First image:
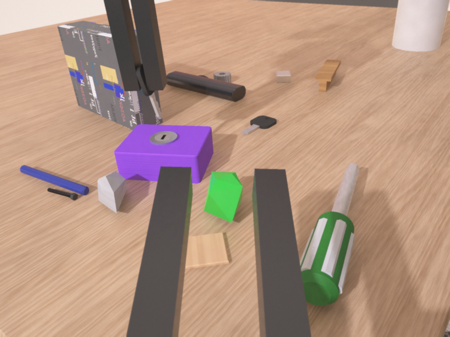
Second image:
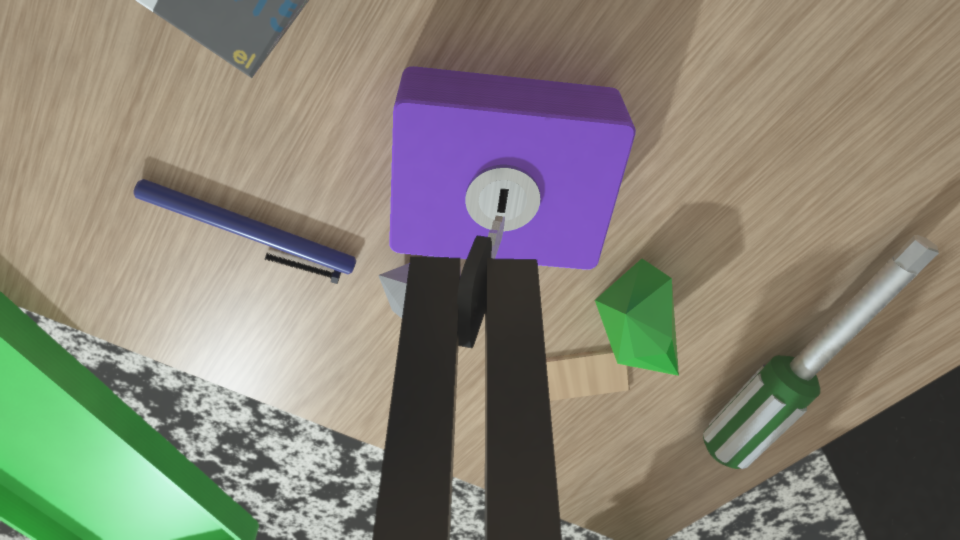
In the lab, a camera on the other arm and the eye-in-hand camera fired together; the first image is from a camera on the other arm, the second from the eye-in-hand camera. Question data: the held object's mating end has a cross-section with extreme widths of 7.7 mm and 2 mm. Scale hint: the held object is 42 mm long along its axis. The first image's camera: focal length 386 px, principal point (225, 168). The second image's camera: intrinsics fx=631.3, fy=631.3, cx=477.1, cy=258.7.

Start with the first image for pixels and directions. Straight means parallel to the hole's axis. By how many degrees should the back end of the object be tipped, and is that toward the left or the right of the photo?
11°, toward the right.
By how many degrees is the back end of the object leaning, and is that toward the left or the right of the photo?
11°, toward the left.
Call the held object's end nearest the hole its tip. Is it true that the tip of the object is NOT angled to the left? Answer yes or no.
yes
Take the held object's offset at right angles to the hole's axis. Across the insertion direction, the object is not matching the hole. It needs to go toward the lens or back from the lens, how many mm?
Toward the lens, 3.3 mm.
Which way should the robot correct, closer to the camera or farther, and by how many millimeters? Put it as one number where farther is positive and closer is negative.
-3.3 mm
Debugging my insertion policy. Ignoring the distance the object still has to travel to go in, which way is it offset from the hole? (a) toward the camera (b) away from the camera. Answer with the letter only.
b
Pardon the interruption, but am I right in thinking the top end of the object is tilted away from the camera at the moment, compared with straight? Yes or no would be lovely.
Yes
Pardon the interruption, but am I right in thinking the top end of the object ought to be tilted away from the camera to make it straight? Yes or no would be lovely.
No
